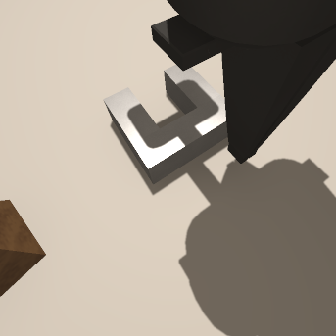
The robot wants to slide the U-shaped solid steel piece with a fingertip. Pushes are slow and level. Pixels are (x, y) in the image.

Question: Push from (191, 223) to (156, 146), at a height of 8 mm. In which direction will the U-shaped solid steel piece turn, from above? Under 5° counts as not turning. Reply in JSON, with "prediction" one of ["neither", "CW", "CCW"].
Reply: {"prediction": "CW"}
